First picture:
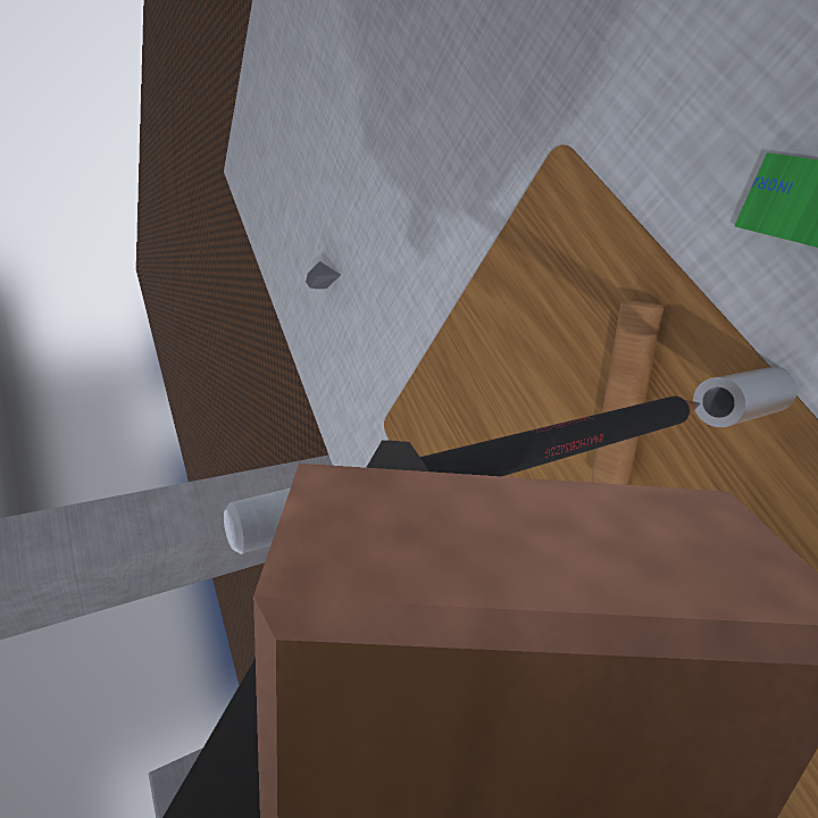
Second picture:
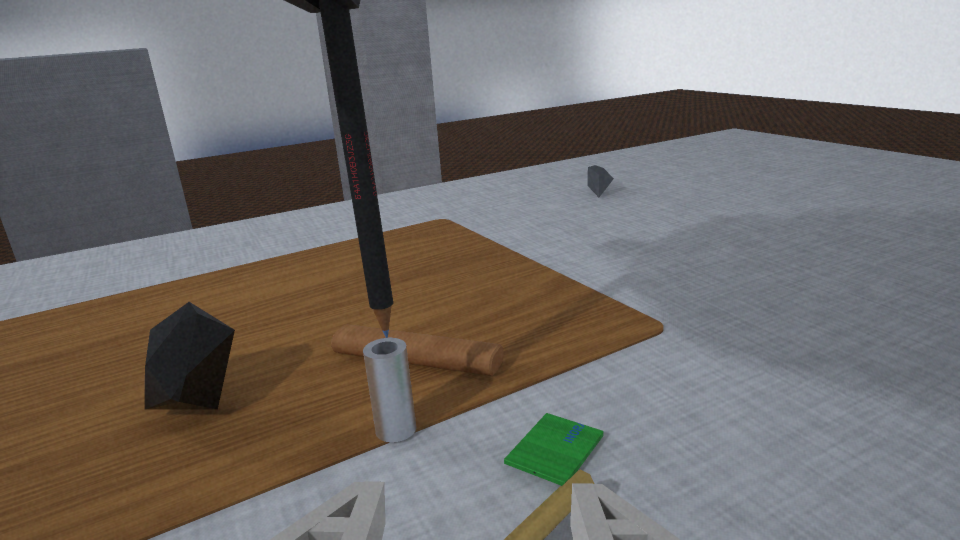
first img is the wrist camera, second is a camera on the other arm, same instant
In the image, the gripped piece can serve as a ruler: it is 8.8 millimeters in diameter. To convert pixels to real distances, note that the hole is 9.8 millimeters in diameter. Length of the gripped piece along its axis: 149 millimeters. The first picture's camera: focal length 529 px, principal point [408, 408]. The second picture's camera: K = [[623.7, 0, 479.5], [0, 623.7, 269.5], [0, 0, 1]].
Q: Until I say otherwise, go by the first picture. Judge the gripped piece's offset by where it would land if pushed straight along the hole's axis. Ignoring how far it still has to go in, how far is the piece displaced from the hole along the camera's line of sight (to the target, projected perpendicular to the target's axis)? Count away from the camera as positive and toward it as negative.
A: +5.1 mm
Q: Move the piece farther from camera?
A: No
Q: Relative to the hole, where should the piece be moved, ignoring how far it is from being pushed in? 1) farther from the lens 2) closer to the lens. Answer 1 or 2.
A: 2
